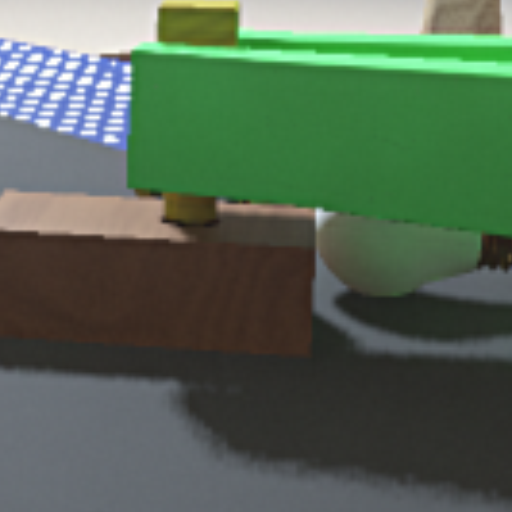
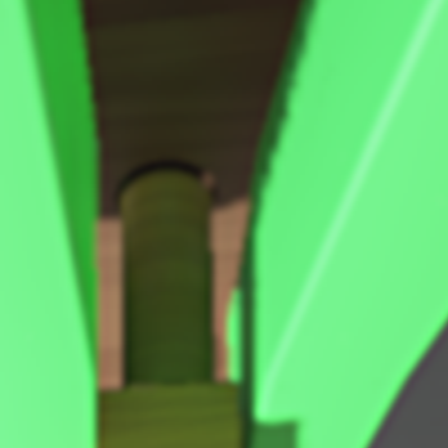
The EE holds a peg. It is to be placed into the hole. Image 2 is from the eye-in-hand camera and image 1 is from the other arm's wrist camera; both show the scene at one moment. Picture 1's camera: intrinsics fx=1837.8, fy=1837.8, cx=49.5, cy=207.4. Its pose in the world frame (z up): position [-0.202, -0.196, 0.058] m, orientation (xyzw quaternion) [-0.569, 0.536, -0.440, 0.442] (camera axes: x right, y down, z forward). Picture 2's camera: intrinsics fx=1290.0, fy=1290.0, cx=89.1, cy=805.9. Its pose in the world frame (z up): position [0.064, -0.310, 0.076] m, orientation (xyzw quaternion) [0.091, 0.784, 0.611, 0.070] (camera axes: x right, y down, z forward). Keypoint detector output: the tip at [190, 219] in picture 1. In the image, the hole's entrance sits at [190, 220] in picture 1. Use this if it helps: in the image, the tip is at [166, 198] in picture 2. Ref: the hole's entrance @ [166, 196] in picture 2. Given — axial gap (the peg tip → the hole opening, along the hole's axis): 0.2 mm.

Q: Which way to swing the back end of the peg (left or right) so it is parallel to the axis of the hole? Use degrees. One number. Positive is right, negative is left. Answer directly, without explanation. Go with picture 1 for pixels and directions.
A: 0
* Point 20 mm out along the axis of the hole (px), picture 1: [195, 95]
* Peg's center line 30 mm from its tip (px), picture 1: [198, 30]
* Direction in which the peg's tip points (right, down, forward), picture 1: [-0.03, 0.97, 0.22]
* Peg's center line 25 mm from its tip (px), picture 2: [170, 439]
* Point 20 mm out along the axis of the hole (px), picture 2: [169, 388]
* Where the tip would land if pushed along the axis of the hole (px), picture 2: [166, 196]
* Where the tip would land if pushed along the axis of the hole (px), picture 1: [190, 220]
